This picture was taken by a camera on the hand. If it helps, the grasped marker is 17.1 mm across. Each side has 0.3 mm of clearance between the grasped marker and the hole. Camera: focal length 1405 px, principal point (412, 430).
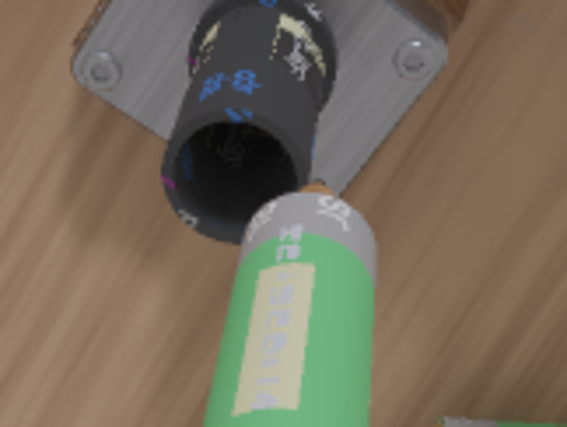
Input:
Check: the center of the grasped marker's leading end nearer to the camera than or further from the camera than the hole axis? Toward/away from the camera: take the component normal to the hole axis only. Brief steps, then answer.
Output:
Leading end at (318, 184), hole at (235, 178)
Gap along the axis ≈ 6.5 mm
Pushed straight in, it lands at (321, 165)
Its miss has a component of 30.7 px nearer to the camera
Scale that way ≈ 6.37 px/mm
Offset = 30.7 / 6.37 = 4.8 mm
Answer: Nearer
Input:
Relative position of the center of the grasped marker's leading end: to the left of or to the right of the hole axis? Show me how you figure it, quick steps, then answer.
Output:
Leading end at (318, 184), hole at (235, 178)
Gap along the axis ≈ 6.5 mm
Pushed straight in, it lands at (321, 165)
Its miss has a component of 82.0 px to the right
Scale that way ≈ 7.01 px/mm
Offset = 82.0 / 7.01 = 11.7 mm
Answer: Right
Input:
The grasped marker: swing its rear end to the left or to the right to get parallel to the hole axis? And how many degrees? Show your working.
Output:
Leading end at (318, 184)
50 mm back along its center line: (293, 376)
If it were straight, that would be at (293, 380)
The difference has a component of 0.8 px to the left
At about 9.09 px/mm, that's 0.8 / 9.09 = 0.1 mm
Its rear end leans asin(0.1 / 50) = 0° that way
Answer: 0 degrees
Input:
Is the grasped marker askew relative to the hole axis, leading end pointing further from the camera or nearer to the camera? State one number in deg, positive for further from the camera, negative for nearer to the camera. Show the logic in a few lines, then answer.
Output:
Leading end at (318, 184)
50 mm back along its center line: (293, 376)
If it were straight, that would be at (293, 380)
The difference has a component of 3.6 px nearer to the camera
At about 7.58 px/mm, that's 3.6 / 7.58 = 0.5 mm
Its rear end leans asin(0.5 / 50) = 1° that way, so its leading end points further from the camera
Answer: +1
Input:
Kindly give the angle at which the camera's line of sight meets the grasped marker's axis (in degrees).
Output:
25
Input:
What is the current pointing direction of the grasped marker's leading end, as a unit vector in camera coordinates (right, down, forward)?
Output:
[0.00, -0.57, 0.82]
